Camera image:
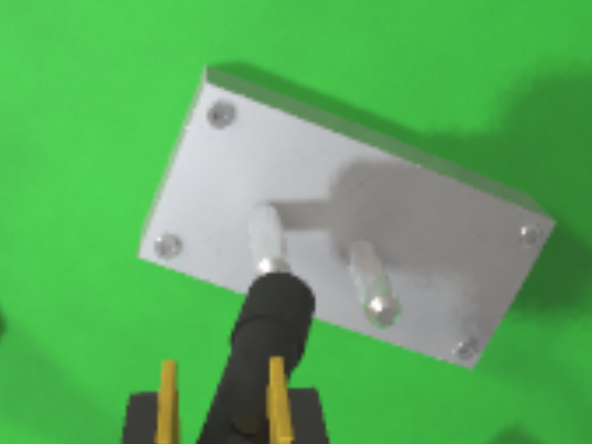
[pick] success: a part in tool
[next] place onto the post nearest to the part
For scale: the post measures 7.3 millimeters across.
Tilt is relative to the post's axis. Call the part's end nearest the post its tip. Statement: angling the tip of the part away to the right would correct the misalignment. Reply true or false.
false
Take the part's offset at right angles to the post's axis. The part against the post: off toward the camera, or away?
toward the camera
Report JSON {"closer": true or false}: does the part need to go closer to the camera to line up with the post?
{"closer": false}
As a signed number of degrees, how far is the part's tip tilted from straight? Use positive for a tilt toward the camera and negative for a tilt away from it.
+2°
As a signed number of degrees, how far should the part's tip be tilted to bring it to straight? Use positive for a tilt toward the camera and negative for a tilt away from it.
-2°
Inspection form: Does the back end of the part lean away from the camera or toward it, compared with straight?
The back end leans 2° away from the camera.
